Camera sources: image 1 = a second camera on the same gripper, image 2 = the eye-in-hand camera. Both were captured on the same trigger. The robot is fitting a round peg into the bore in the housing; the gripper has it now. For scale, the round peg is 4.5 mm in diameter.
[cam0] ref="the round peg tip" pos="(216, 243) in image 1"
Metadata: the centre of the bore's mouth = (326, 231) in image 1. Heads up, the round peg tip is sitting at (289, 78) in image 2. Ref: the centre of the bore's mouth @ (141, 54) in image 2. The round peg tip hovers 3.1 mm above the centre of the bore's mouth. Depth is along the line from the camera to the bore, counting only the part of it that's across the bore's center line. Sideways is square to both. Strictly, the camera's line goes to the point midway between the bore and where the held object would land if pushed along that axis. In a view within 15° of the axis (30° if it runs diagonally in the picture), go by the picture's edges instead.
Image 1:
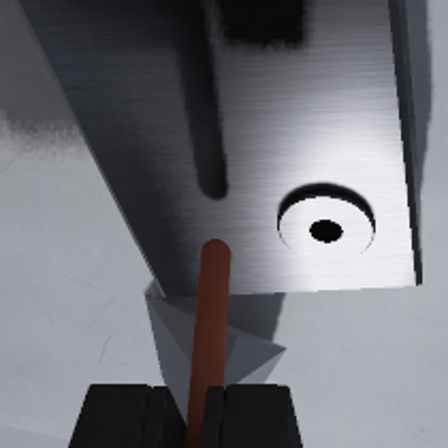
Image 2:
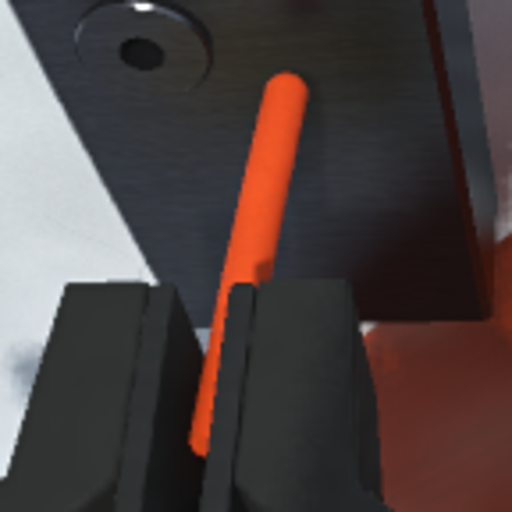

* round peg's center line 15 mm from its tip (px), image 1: (211, 322)
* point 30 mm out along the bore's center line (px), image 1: (318, 394)
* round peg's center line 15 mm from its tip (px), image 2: (264, 193)
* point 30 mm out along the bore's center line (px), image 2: (84, 291)
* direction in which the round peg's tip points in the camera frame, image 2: [0.05, -0.88, 0.48]
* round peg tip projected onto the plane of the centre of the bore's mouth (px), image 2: (293, 56)
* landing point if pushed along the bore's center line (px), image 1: (218, 227)

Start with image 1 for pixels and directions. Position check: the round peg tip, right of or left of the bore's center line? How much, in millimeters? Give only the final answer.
16.3 mm left

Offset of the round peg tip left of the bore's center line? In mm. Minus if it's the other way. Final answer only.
+16.3

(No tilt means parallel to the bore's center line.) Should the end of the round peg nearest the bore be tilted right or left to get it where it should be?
right

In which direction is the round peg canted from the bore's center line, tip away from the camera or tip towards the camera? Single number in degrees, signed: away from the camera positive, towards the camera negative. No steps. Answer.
+1

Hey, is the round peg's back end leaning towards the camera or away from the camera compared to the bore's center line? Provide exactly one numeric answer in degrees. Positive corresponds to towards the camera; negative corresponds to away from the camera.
+1

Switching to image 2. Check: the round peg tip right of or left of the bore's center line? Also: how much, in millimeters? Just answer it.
15.9 mm right

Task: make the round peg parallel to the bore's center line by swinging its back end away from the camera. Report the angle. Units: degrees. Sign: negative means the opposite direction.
-1

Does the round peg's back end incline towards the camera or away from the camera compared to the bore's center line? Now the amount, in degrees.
1 degree away
